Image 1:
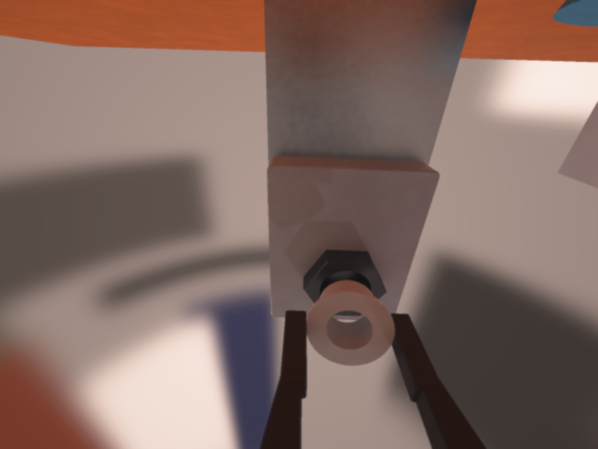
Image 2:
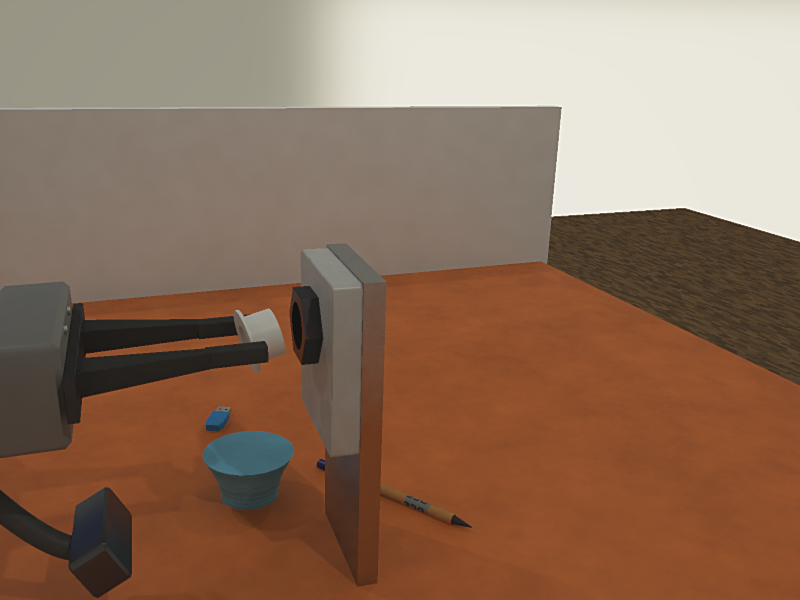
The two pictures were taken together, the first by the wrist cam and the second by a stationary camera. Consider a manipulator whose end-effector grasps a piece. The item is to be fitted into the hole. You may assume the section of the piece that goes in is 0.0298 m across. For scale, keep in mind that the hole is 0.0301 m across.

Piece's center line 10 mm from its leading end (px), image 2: (260, 337)
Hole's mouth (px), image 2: (296, 325)
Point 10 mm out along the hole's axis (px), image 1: (347, 304)
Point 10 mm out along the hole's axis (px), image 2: (280, 326)
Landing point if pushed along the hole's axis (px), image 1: (343, 287)
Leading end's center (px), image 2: (276, 331)
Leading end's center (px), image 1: (346, 305)
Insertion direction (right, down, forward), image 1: [0.02, -0.49, 0.87]

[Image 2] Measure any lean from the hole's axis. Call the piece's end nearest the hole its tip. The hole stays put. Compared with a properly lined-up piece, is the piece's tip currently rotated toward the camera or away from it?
The tip is rotated 2° away from the camera.

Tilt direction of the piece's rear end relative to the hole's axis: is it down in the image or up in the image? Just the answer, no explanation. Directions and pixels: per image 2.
Down

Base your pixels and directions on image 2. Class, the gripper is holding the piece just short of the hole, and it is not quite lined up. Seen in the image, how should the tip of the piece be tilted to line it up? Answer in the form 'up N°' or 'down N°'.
down 14°
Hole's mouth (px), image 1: (345, 290)

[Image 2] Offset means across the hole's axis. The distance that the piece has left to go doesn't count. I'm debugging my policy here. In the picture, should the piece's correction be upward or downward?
Upward
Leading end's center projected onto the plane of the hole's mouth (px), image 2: (297, 329)

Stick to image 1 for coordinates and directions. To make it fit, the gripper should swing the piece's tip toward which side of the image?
Left

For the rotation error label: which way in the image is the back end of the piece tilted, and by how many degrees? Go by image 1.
Left, 3°

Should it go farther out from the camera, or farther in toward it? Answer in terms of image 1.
Farther out from the camera, 2.6 mm.

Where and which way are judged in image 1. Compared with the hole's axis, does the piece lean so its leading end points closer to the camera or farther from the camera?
Farther

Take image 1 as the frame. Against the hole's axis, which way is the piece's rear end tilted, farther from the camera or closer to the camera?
Closer
